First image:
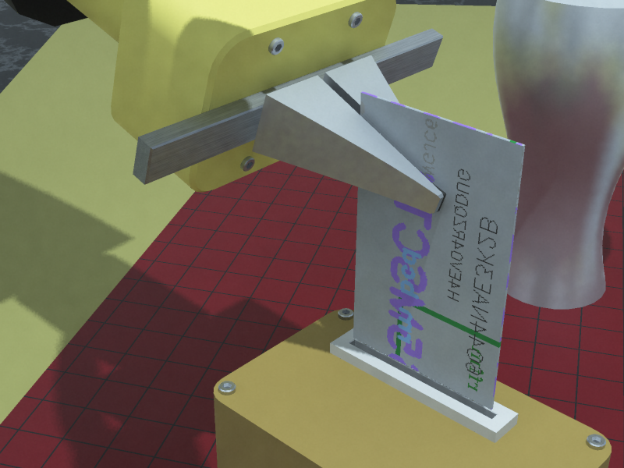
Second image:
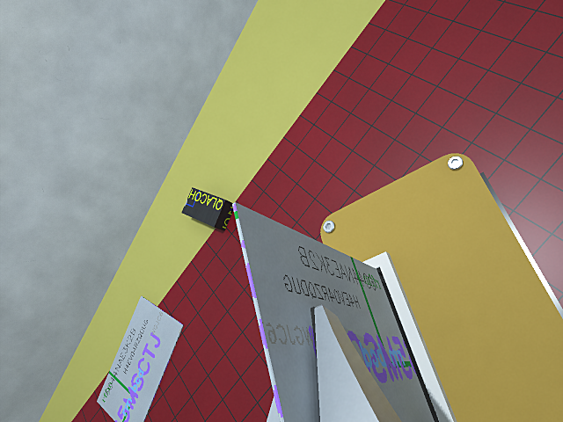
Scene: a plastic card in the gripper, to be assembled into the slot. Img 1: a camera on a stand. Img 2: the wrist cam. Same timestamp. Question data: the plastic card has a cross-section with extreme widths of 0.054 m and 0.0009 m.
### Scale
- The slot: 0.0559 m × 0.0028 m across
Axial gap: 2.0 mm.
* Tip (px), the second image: (402, 339)
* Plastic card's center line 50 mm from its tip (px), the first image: (429, 232)
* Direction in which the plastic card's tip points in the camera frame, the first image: [-0.01, 0.87, 0.49]
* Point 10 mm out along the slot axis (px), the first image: (421, 350)
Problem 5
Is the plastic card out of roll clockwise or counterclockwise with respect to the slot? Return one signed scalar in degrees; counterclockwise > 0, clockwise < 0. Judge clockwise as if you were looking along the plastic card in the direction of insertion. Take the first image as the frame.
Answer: 0
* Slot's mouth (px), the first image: (419, 376)
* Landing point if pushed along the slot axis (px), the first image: (419, 376)
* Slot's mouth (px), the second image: (403, 340)
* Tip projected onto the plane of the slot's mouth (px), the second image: (404, 339)
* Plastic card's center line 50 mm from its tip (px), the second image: (341, 333)
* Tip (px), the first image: (419, 371)
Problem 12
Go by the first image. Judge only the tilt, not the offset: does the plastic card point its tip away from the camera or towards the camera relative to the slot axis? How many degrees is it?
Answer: 0°
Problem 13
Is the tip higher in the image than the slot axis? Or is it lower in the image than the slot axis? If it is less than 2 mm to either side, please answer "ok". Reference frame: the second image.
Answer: ok
